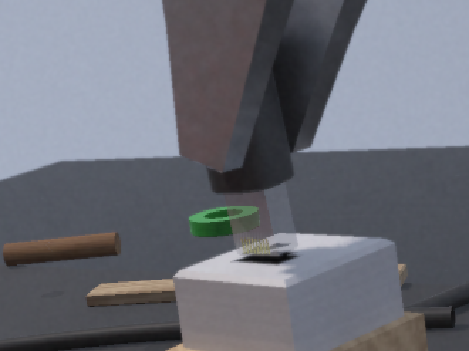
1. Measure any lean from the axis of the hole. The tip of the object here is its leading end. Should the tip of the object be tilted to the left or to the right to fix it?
The tip should be tilted to the left.
